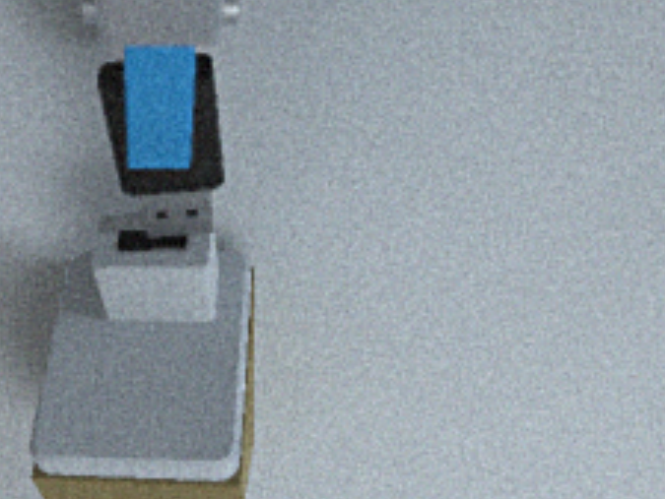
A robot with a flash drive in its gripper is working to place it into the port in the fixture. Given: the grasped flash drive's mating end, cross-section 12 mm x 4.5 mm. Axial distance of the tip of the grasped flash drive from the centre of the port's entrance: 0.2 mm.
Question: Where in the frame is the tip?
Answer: x=180, y=227
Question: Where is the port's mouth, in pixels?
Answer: x=152, y=239
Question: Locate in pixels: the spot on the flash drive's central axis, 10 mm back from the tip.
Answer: x=174, y=187
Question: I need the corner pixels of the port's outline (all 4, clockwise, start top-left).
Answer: x=119, y=230, x=188, y=229, x=186, y=250, x=116, y=250
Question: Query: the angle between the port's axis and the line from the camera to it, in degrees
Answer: 44 degrees
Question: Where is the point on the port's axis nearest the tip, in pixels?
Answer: x=152, y=239
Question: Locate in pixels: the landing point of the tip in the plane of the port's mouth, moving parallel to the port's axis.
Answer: x=180, y=228
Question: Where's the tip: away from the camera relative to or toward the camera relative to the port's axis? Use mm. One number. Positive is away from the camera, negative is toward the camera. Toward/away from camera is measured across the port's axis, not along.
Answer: 1.7
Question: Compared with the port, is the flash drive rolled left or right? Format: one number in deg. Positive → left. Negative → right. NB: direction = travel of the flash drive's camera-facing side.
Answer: -5
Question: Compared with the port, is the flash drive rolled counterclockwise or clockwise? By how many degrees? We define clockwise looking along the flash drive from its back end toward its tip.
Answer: Counterclockwise, 5 degrees
